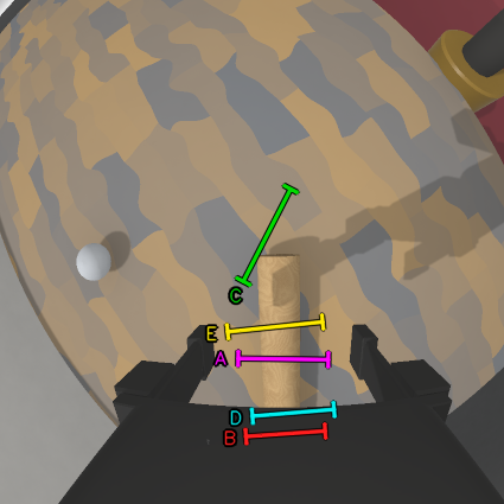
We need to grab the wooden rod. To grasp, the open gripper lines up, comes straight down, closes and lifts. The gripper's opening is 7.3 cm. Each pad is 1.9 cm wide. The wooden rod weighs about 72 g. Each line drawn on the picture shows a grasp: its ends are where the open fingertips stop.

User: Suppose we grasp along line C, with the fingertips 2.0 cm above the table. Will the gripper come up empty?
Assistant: Yes
